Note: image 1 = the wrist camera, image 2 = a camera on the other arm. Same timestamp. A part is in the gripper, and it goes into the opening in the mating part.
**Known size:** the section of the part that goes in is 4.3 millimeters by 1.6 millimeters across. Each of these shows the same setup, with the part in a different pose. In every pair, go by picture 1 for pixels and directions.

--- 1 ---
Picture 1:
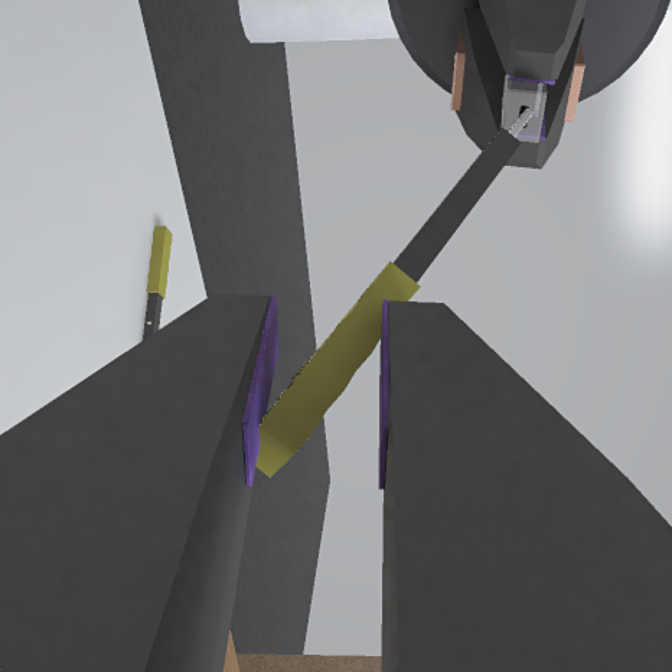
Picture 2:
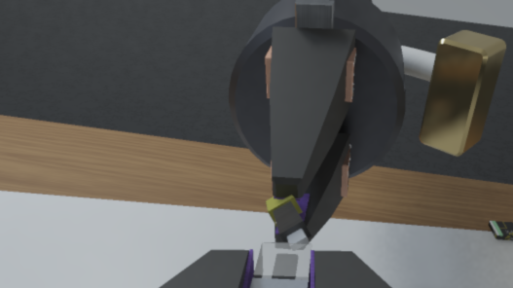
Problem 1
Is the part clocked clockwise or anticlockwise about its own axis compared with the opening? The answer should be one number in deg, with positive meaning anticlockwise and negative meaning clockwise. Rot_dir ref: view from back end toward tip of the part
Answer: -30
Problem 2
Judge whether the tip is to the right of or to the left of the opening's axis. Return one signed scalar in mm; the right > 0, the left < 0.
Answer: 0.3
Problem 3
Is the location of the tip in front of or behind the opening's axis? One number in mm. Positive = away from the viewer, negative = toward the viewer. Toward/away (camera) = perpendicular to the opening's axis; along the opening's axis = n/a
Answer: -2.2
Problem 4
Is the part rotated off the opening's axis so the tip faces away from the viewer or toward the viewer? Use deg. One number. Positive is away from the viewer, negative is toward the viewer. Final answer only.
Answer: -6
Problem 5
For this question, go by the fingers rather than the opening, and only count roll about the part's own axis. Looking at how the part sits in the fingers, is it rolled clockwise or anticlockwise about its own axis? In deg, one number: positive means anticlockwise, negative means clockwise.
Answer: -26

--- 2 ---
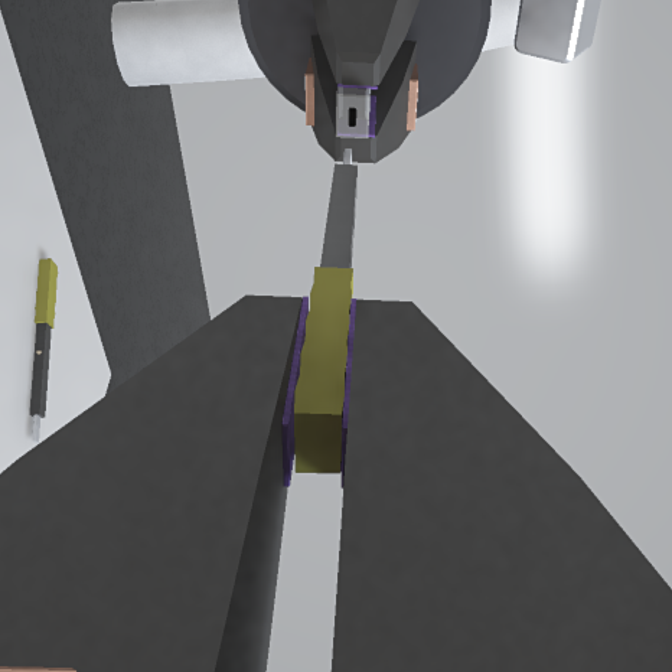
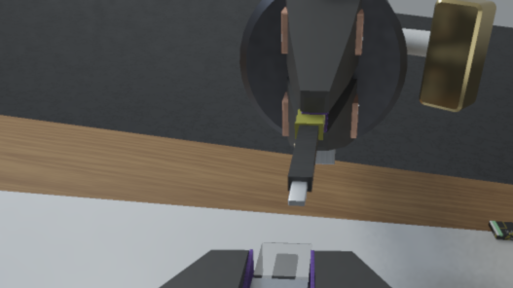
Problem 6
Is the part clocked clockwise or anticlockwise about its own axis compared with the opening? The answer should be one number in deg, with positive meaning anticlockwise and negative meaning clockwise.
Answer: 0
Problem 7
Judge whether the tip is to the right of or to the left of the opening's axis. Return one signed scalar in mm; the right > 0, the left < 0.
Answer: 0.0
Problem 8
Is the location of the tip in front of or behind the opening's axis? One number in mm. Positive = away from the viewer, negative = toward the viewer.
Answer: 0.0
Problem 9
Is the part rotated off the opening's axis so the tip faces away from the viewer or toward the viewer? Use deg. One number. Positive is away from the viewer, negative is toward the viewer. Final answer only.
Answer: 0
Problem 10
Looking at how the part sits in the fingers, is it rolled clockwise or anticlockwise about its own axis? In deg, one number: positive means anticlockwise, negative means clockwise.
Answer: 0

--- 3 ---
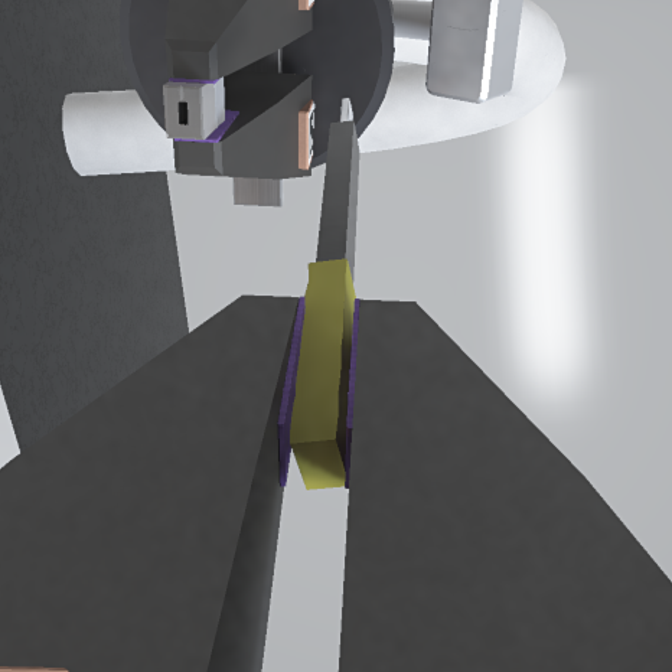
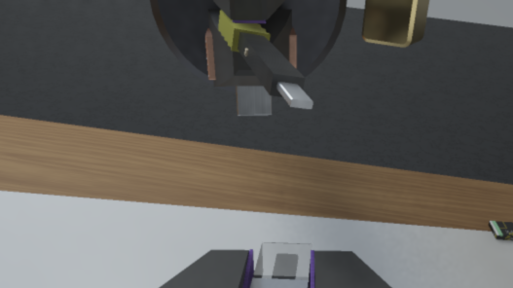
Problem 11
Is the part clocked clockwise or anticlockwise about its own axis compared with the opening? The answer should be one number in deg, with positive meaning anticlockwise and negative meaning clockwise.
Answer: 11
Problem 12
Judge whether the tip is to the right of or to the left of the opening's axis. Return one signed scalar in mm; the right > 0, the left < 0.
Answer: 32.8
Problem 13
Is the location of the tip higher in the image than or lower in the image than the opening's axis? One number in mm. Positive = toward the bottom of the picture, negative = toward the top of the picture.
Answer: -1.1
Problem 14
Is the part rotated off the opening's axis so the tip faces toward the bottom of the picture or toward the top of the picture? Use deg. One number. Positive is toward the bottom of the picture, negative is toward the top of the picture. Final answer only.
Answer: -18
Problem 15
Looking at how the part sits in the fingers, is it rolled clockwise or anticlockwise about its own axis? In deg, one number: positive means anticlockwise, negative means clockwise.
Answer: 11
